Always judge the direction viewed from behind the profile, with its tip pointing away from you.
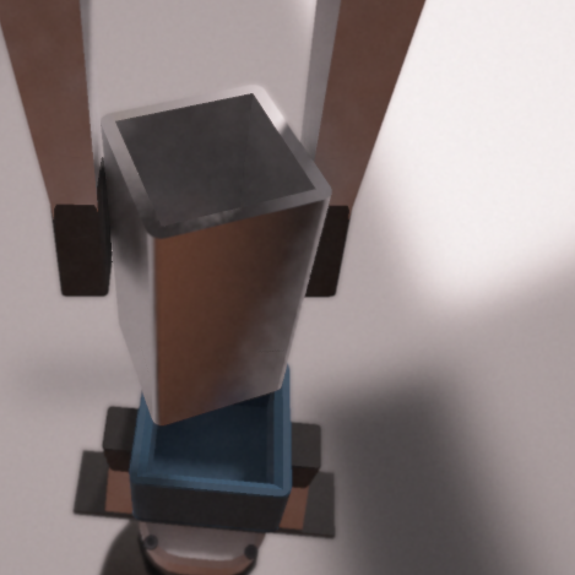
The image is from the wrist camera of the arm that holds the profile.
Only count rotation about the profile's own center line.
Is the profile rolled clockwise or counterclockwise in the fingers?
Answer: Counterclockwise
